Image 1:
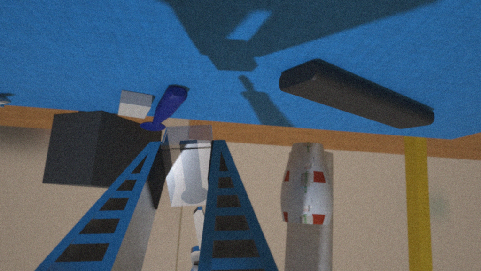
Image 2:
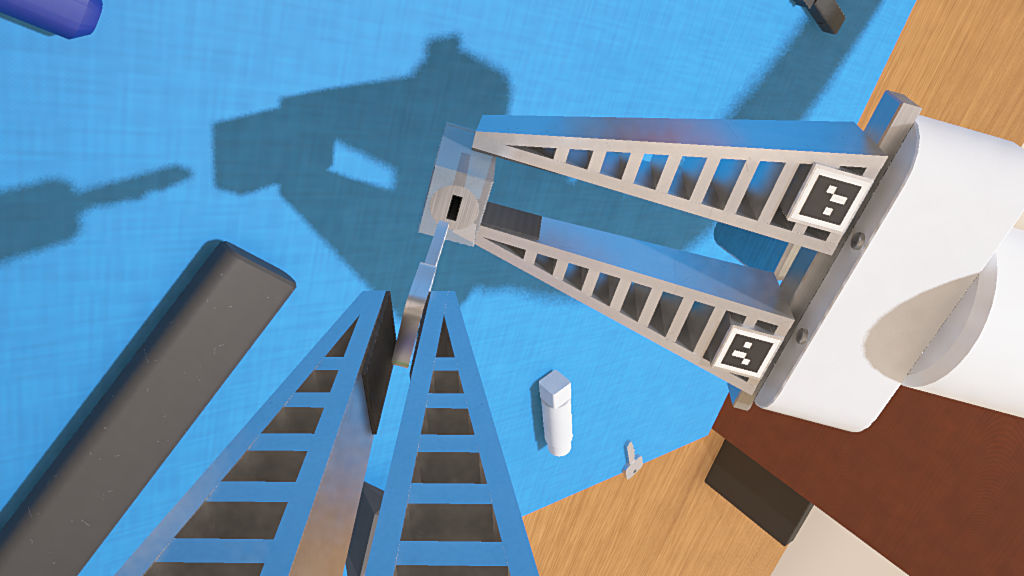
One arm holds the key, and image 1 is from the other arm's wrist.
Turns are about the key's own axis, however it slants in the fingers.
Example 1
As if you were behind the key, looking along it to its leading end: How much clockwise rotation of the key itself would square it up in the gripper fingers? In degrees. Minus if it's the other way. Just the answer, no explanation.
-16
